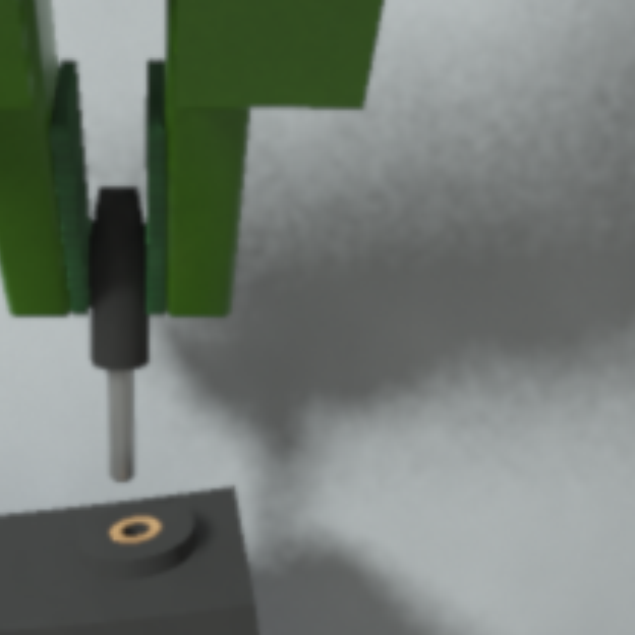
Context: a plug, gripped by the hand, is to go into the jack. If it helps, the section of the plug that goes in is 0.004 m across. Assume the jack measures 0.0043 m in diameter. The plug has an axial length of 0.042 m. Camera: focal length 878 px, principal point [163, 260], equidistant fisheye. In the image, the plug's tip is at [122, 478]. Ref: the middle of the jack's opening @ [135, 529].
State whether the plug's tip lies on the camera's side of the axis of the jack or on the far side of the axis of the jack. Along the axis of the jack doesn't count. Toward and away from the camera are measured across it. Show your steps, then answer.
Tip at [122, 478], jack at [135, 529]
Gap along the axis ≈ 3.3 mm
Pushed straight in, it lands at [125, 498]
Its miss has a component of 32.6 px away from the camera
Scale that way ≈ 3.16 px/mm
Offset = 32.6 / 3.16 = 10.3 mm
=> far side

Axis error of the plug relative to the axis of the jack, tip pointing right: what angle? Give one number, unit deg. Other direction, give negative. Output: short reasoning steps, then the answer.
Tip at [122, 478]
30 mm back along its center line: [119, 277]
If it were straight, that would be at [87, 280]
The difference has a component of 31.9 px right
At about 7.33 px/mm, that's 31.9 / 7.33 = 4.4 mm
Its back end leans asin(4.4 / 30) = 8° that way, so its tip points left
=> -8

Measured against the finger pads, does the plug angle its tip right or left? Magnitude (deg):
0°

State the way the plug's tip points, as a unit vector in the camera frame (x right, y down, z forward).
[0.00, 0.98, 0.20]

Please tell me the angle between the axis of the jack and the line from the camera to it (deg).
62°
